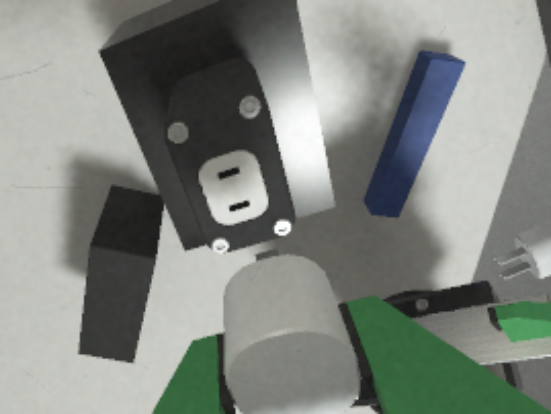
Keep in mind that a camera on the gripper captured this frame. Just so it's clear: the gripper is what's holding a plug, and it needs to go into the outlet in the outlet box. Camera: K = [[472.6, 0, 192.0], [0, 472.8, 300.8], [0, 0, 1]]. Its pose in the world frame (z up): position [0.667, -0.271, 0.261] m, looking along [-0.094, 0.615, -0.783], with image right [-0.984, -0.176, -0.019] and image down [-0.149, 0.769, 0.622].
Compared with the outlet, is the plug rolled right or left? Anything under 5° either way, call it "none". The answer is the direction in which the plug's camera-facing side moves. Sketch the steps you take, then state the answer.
Across its tip, its midline runs from (261, 274) to (283, 268)
Matched to the outlet, that would run from (261, 274) to (283, 268)
So it's rolled about 0°
So: none
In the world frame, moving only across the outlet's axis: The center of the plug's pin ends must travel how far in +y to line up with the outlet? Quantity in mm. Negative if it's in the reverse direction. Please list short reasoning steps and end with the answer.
Move right ≈ -7.7 mm, along [-0.93, -0.38, 0.00]
Move away from the camera ≈ -9.3 mm, along [-0.38, 0.93, 0.00]
y: -7.7 × -0.38 + -9.3 × 0.93 = -5.7 mm
So: -5.7
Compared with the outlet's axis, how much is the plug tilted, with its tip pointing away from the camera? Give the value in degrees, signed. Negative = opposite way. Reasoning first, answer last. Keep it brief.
If it were straight, the plug would be seen about 36° from end-on
It's seen about 32° from end-on
Its tail end leans 36 - 32 = 4° toward the camera, so its tip points away from the camera
So: 4
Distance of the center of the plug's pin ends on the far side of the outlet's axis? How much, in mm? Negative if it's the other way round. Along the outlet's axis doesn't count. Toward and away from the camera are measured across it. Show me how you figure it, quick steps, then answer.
Tip at (272, 271), outlet at (234, 190)
Gap along the axis ≈ 37.3 mm
Pushed straight in, it lands at (260, 210)
Its miss has a component of 24.4 px away from the camera
Scale that way ≈ 2.64 px/mm
Offset = 24.4 / 2.64 = 9.2 mm
So: 9.2
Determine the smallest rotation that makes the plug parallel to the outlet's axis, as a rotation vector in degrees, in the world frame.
[-3, -2, 0]
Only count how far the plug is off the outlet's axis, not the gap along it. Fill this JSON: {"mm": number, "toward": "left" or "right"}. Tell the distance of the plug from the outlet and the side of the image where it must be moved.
{"mm": 7.7, "toward": "left"}
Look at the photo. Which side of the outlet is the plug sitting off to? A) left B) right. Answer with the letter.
B
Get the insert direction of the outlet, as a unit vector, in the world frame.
[0.00, 0.00, -1.00]
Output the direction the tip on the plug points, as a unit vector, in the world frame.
[-0.03, 0.06, -1.00]
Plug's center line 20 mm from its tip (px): (280, 312)
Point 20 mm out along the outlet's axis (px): (237, 218)
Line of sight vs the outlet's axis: 25°
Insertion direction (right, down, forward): [0.02, -0.62, 0.78]
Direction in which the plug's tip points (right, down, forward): [0.04, -0.57, 0.82]
